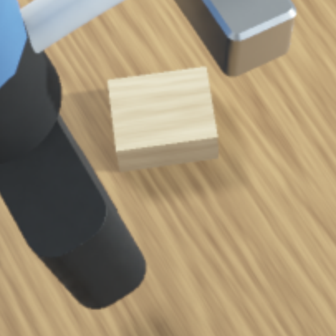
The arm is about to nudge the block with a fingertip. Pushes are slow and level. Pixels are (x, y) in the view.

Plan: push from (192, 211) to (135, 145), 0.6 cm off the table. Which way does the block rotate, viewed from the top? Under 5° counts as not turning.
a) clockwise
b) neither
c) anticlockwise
a
